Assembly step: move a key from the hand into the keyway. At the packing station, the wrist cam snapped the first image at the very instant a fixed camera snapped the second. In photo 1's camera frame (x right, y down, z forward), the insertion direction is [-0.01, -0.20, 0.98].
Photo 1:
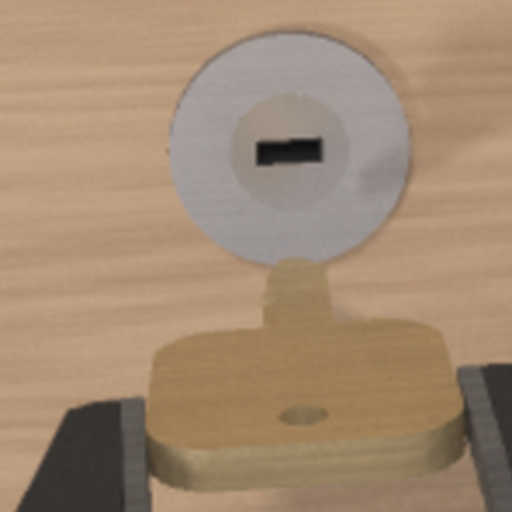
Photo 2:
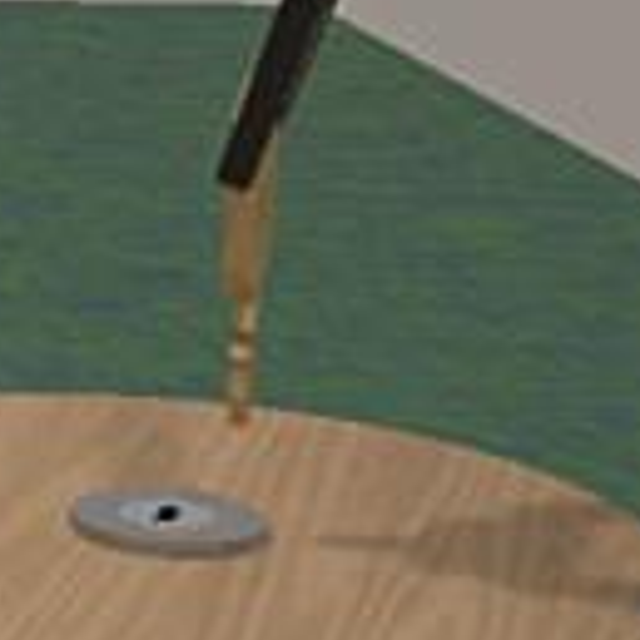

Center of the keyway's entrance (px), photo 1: (289, 151)
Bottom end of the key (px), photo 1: (290, 270)
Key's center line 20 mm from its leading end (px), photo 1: (296, 341)
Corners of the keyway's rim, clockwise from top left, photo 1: (255, 141), (322, 137), (323, 162), (256, 166)
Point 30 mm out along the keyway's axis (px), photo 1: (315, 243)
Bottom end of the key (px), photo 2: (238, 425)
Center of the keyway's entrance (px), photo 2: (168, 514)
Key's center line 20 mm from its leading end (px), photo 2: (246, 280)
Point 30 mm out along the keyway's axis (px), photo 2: (187, 298)
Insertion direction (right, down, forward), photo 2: [-0.04, 0.95, 0.31]
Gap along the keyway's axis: 13.9 mm
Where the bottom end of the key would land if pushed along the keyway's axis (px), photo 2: (228, 524)
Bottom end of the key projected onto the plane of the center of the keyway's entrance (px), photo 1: (280, 226)

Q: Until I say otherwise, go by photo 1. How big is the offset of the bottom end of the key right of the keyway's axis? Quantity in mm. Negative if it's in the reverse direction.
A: -3.0

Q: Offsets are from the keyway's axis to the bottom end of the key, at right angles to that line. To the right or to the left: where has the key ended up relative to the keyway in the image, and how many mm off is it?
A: To the left, 3.0 mm

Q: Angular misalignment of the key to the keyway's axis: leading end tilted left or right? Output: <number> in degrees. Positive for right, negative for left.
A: 2.5

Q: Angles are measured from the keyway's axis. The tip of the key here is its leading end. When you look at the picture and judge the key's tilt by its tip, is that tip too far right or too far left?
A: The tip is too far right.

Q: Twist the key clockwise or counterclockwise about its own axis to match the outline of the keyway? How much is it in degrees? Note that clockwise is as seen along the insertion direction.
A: 2.1° clockwise

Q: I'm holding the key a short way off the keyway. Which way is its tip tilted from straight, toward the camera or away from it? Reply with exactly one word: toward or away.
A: away

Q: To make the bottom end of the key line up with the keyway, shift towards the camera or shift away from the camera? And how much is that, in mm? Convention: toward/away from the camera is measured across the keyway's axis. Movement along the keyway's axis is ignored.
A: 8.0 mm towards

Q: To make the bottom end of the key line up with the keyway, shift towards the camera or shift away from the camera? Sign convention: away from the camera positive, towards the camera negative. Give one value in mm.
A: -8.0
